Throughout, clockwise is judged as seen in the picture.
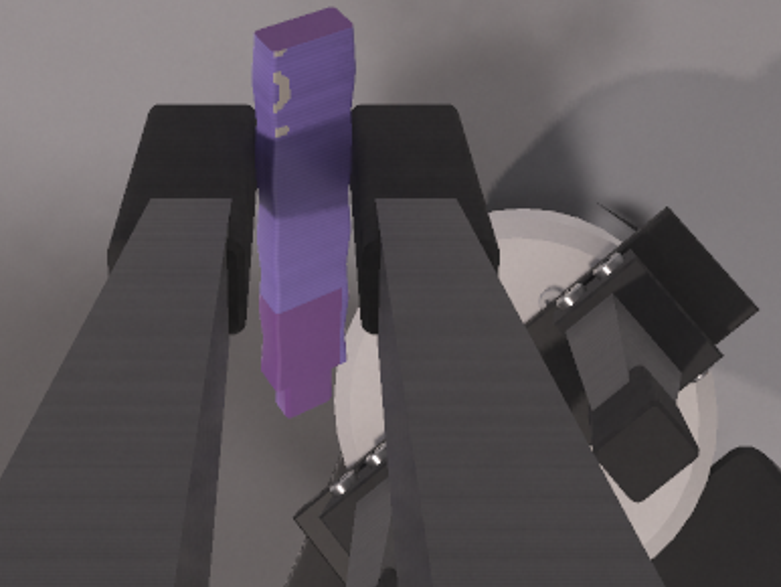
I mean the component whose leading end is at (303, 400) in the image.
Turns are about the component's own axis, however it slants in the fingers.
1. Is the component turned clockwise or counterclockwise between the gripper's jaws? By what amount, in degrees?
counterclockwise, 30 degrees
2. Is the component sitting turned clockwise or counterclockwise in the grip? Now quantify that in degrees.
counterclockwise, 30 degrees
